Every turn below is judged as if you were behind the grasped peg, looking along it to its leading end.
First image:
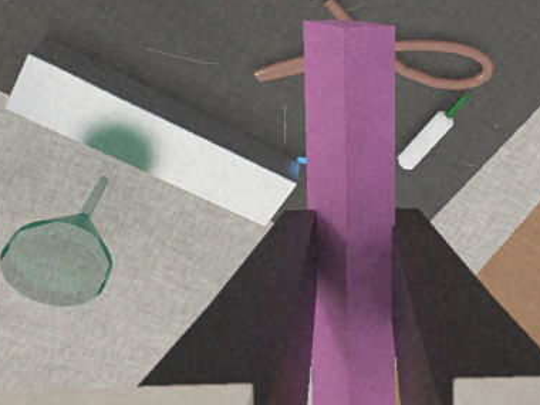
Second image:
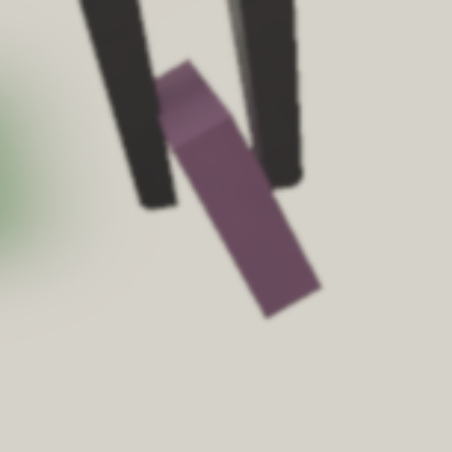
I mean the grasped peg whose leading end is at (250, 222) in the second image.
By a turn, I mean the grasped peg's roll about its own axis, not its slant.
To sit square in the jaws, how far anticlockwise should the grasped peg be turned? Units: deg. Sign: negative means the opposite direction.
20
